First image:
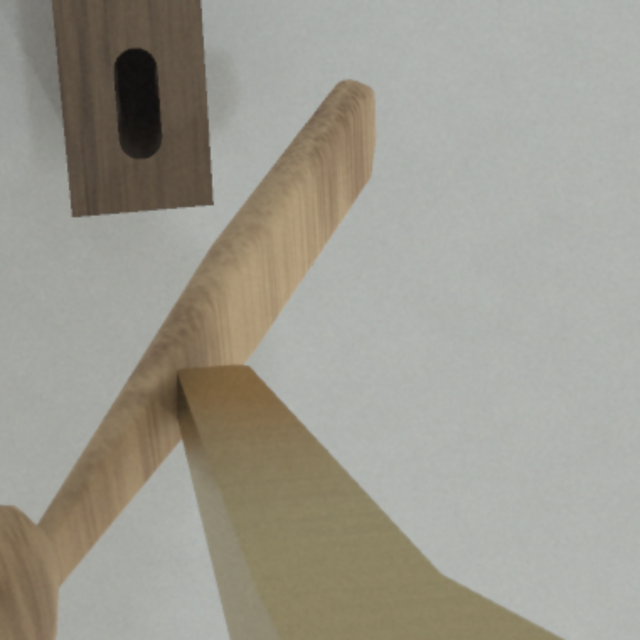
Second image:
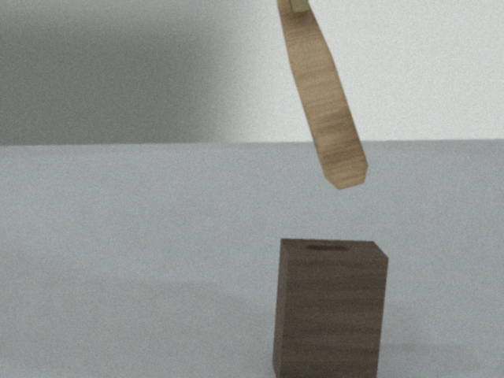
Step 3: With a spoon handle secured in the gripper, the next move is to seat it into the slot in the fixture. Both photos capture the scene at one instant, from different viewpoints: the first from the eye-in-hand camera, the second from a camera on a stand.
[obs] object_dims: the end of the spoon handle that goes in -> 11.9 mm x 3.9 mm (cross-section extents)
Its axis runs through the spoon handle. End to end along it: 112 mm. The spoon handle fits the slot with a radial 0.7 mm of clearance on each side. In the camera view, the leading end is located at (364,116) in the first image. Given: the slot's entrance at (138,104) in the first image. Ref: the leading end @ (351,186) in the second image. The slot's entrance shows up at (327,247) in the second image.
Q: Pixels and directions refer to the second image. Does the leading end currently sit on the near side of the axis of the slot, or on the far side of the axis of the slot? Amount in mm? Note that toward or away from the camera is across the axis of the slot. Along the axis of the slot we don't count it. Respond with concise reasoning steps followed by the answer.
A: Leading end at (351,186), slot at (327,247)
Gap along the axis ≈ 23.5 mm
Pushed straight in, it lands at (343,273)
Its miss has a component of 23.7 px to the near side
Scale that way ≈ 1.05 px/mm
Offset = 23.7 / 1.05 = 22.6 mm
So: near side, 22.6 mm
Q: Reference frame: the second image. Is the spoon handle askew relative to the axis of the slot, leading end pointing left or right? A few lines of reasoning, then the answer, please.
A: Leading end at (351,186)
30 mm back along its center line: (317,81)
If it were straight, that would be at (361,67)
The difference has a component of 43.7 px left
At about 3.91 px/mm, that's 43.7 / 3.91 = 11.2 mm
Its back end leans asin(11.2 / 30) = 22° that way, so its leading end points right
So: right
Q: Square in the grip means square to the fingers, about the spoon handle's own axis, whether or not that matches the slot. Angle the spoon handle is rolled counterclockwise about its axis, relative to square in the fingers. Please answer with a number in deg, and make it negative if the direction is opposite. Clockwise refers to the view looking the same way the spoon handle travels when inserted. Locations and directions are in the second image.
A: 8
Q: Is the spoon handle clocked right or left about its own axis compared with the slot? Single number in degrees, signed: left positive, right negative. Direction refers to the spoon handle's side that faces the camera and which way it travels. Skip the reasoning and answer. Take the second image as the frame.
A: 1
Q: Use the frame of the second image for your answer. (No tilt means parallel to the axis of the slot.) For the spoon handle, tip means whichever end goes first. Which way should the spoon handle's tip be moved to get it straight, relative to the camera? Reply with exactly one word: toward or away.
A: away
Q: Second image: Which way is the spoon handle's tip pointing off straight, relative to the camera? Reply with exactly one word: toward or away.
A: toward
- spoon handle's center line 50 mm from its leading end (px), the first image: (166,392)
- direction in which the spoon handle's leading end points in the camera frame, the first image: [0.47, -0.58, 0.67]
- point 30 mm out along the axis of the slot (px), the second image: (336,147)
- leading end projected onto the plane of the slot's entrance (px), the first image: (333,88)
